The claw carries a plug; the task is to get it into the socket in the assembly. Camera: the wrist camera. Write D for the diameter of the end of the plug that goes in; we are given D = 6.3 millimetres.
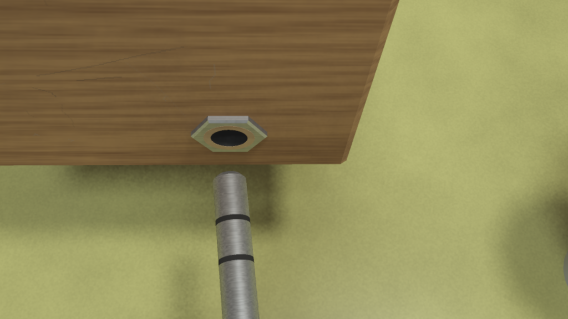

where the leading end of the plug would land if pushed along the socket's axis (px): (229, 144)
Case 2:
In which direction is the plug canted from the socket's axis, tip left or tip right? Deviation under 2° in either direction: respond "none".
left
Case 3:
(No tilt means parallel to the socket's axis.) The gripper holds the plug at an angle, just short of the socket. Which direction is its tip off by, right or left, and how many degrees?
Left, 5 degrees
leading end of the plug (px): (228, 175)
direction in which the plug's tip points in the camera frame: [-0.12, -0.90, 0.43]
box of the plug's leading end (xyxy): [217, 171, 240, 180]
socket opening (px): (229, 138)
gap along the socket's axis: 6.7 mm
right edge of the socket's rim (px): (247, 138)
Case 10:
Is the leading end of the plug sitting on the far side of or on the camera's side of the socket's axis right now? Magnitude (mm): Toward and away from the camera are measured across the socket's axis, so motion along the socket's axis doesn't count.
2.8 mm to the far side
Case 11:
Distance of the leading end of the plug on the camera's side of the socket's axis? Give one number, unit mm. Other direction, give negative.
-2.8
